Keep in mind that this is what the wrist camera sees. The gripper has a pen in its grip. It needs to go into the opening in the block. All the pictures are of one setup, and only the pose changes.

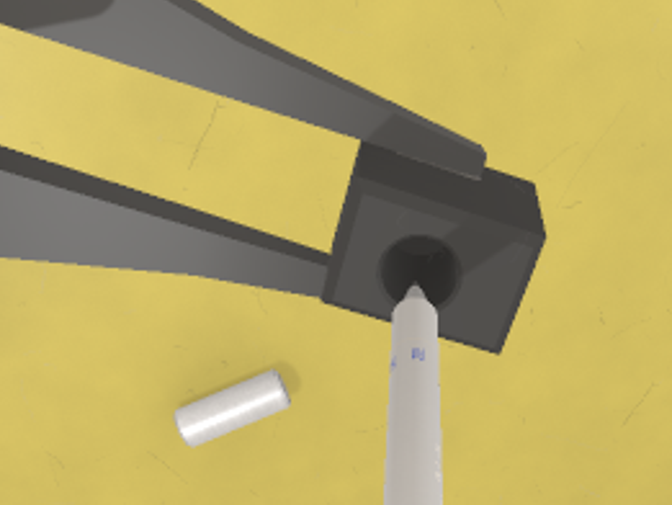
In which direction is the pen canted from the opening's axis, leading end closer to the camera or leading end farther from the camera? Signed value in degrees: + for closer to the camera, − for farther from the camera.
0
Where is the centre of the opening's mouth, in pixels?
(419, 275)

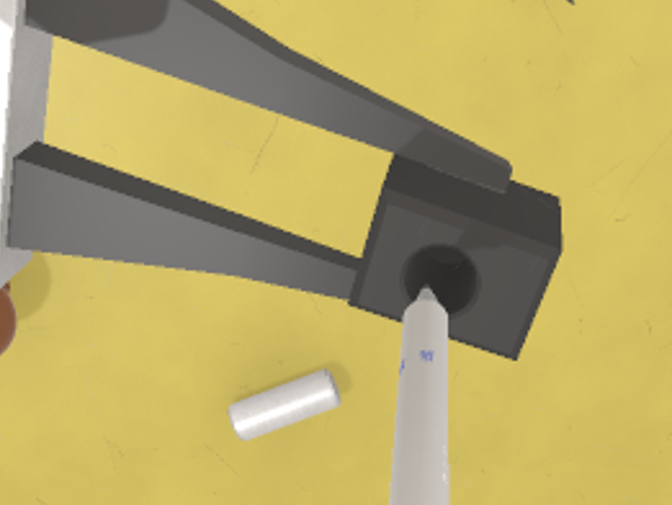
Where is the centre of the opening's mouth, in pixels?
(440, 282)

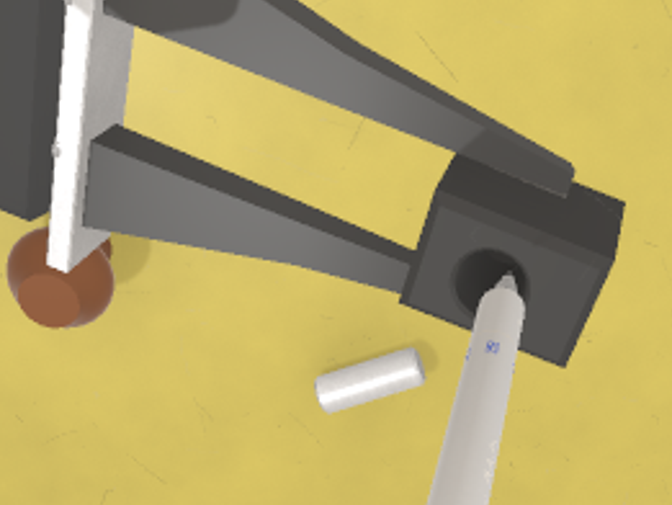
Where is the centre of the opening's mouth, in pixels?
(489, 286)

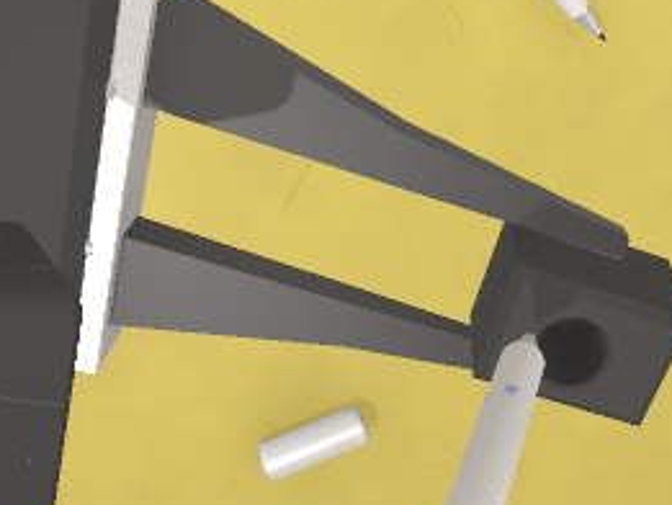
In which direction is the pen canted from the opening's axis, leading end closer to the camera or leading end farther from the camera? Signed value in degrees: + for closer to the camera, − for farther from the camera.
-7
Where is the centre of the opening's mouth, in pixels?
(570, 354)

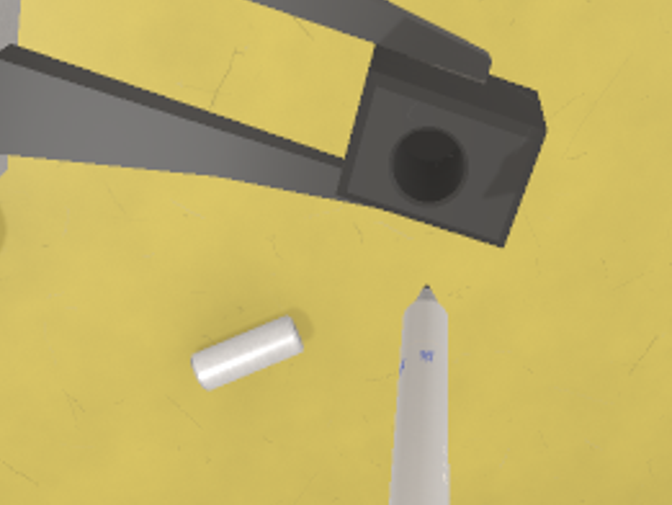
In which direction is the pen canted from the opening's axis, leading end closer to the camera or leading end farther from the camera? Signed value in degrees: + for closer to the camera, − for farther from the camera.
0
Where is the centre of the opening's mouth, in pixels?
(428, 167)
